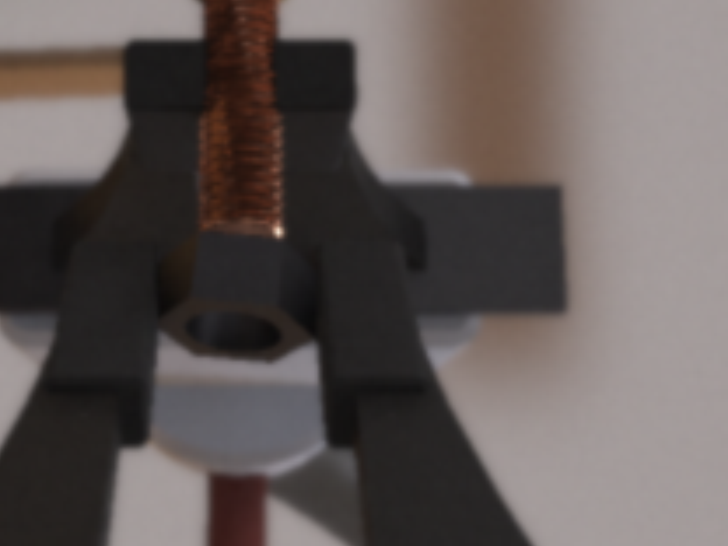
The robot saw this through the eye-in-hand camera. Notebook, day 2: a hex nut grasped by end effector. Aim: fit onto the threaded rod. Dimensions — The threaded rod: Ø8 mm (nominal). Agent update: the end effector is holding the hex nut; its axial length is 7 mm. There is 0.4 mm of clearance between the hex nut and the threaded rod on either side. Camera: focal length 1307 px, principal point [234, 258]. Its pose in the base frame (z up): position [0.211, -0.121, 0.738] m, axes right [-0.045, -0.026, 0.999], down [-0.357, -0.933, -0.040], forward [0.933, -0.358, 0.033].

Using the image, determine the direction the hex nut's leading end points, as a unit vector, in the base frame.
[0.73, 0.66, 0.15]

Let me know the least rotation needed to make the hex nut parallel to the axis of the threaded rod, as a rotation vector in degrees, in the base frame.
[-5, 3, 10]

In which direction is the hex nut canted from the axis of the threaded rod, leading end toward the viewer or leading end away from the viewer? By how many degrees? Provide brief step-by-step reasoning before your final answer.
If it were straight, the hex nut would be seen about 73° from end-on
It's seen about 63° from end-on
Its tail end leans 73 - 63 = 10° toward the viewer, so its leading end points away from the viewer
So: away, 10°

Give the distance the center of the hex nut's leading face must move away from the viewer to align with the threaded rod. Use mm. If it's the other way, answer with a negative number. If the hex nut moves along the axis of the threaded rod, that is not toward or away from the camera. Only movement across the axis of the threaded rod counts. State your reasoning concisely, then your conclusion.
Leading end at [240, 264], threaded rod at [240, 236]
Gap along the axis ≈ 3.3 mm
Pushed straight on, it lands at [240, 230]
Its miss has a component of 5.8 px toward the viewer
Scale that way ≈ 3.39 px/mm
Offset = 5.8 / 3.39 = 1.7 mm
So: 1.7

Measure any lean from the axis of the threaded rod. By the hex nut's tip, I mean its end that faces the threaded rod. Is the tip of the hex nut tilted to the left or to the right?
The tip is tilted to the right.

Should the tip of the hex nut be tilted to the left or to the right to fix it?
The tip should be tilted to the left.

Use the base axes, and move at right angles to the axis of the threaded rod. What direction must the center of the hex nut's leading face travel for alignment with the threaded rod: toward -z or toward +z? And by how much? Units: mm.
0.0 mm

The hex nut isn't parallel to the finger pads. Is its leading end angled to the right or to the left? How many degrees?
right, 6°
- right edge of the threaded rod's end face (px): [281, 236]
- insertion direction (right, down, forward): [0.00, -0.95, 0.30]
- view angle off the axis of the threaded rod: 72°
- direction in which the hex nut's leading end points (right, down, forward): [0.10, -0.89, 0.45]
